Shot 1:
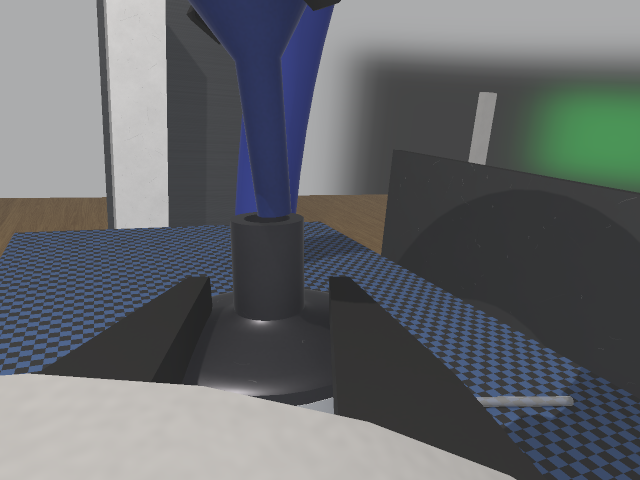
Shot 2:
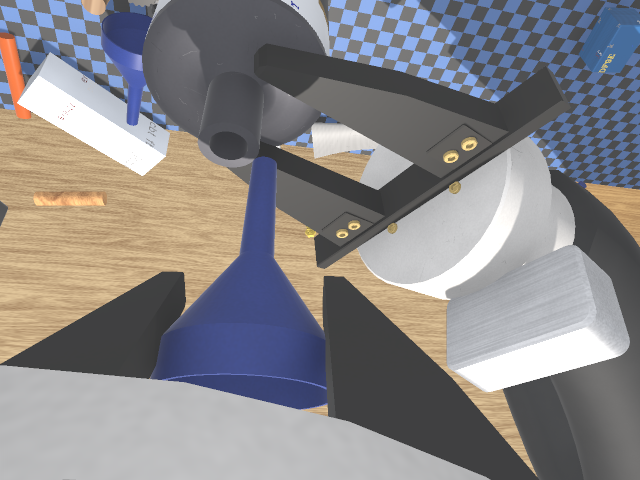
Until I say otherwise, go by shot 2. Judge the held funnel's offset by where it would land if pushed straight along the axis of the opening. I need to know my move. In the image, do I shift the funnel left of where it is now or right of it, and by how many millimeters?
Left of it, 11 mm

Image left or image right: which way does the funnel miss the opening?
Image right

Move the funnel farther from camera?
No

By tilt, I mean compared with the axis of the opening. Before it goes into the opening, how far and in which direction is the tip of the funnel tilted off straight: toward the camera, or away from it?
5° toward the camera

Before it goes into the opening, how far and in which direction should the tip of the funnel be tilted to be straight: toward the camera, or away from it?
5° away from the camera

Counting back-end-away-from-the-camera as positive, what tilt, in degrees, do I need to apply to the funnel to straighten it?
-5 degrees
